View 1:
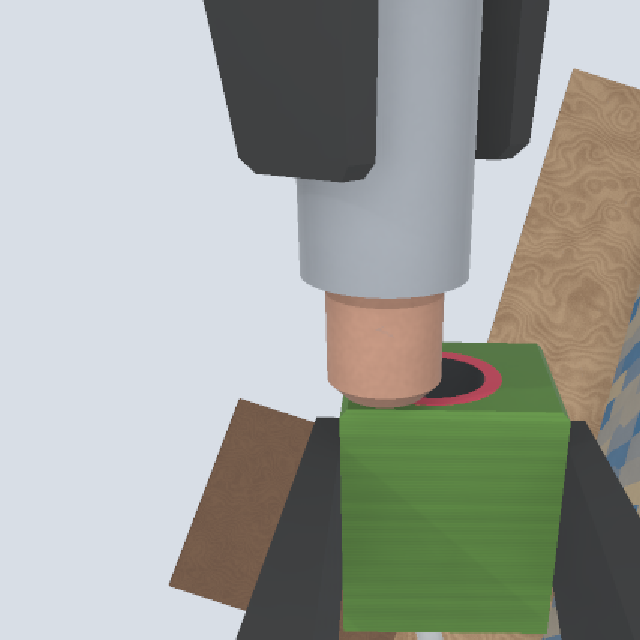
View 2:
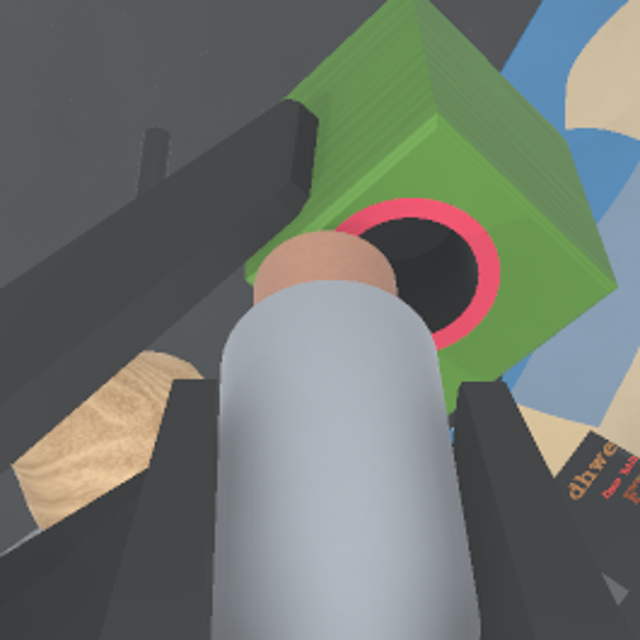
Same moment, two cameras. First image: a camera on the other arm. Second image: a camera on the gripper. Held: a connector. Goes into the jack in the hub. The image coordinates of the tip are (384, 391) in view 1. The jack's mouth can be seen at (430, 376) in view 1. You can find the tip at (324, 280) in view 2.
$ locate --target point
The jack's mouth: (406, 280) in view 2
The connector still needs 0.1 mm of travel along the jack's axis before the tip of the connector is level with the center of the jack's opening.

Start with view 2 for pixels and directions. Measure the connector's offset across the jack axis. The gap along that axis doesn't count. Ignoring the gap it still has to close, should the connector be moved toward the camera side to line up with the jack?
No

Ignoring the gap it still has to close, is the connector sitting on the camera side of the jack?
Yes

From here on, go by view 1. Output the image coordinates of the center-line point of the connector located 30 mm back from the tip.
(385, 117)

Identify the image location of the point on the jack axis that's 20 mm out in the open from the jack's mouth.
(435, 209)

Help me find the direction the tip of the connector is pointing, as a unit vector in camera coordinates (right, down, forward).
[-0.02, 0.89, 0.45]

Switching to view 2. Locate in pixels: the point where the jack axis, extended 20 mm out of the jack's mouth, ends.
(425, 413)

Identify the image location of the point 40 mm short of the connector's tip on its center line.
(343, 590)

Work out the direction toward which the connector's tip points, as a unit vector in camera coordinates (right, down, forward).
[-0.02, -0.63, 0.78]

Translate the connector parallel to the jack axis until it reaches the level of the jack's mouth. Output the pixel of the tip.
(324, 280)

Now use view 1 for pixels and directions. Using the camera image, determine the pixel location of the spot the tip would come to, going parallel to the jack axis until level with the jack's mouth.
(384, 392)
